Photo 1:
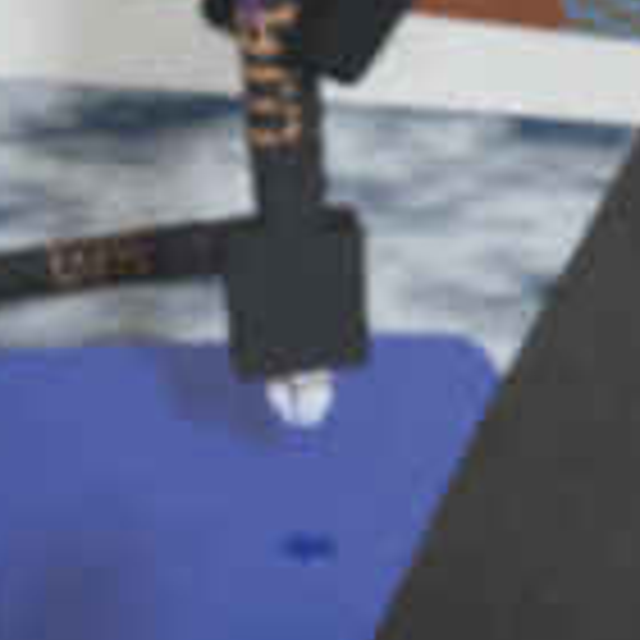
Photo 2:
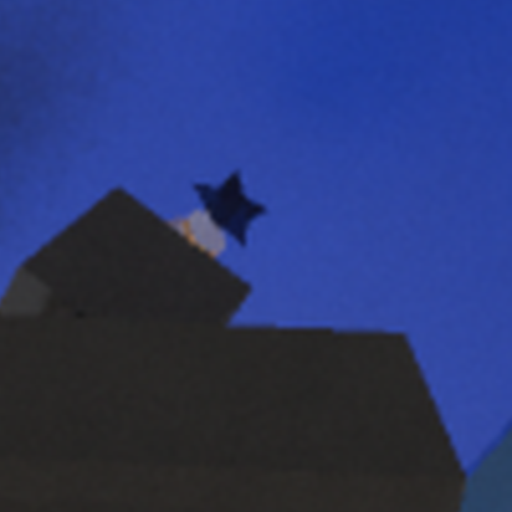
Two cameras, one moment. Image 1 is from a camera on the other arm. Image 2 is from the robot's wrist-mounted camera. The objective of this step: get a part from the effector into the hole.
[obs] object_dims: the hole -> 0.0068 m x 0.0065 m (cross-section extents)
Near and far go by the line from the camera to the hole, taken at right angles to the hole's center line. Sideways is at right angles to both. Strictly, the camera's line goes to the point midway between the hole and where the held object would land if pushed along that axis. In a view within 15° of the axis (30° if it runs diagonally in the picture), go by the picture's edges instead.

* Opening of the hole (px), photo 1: (307, 546)
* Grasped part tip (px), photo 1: (303, 419)
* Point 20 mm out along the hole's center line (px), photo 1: (308, 348)
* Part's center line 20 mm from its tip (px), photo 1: (291, 222)
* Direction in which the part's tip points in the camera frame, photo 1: [0.00, 0.86, 0.52]
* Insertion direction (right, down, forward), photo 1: [-0.05, 0.89, 0.45]
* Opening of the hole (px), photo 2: (227, 208)
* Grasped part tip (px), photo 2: (205, 229)
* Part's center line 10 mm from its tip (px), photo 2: (142, 286)
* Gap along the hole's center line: 11.2 mm
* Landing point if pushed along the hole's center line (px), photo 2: (256, 172)
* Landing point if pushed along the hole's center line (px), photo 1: (303, 527)

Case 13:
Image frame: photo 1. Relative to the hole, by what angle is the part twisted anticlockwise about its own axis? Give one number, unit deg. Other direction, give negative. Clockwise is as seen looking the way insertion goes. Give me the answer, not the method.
1

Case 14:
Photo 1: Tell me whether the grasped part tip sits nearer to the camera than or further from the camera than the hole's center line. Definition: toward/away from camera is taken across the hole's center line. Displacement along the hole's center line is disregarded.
Further

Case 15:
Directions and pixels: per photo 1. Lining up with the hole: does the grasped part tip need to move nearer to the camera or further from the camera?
Nearer

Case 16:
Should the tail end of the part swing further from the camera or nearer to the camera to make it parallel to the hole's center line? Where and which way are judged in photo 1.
Further
